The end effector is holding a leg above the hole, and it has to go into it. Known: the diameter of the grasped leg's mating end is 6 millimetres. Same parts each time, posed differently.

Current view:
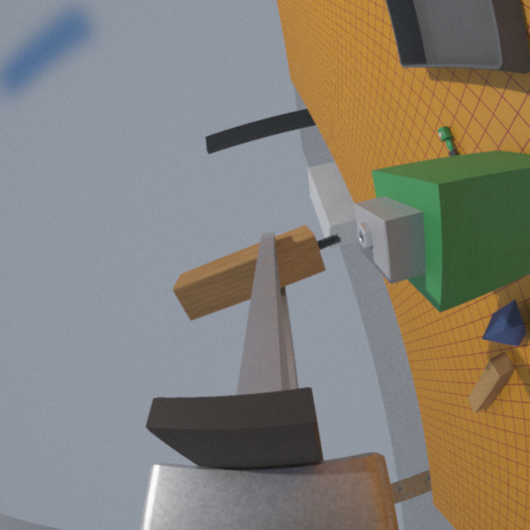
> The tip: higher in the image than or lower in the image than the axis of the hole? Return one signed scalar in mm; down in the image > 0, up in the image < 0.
-3

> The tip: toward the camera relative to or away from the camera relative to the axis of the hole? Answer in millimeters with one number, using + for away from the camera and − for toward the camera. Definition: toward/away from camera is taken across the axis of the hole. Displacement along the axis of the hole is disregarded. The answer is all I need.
6
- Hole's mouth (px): (361, 236)
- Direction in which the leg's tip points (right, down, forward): [0.93, -0.36, -0.07]

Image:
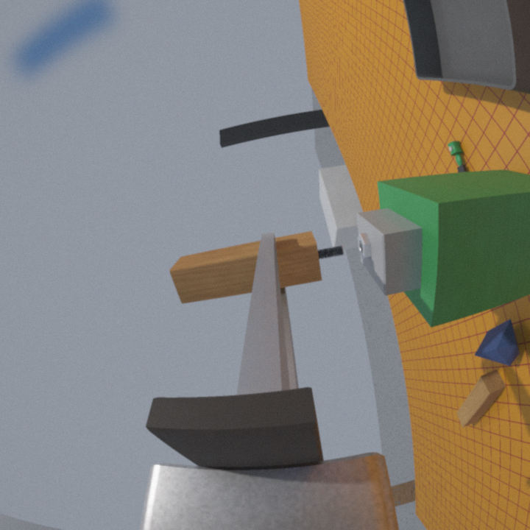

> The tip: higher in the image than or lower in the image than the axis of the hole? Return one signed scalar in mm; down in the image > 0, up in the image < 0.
0
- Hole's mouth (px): (361, 246)
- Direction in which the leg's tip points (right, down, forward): [0.98, -0.18, -0.12]
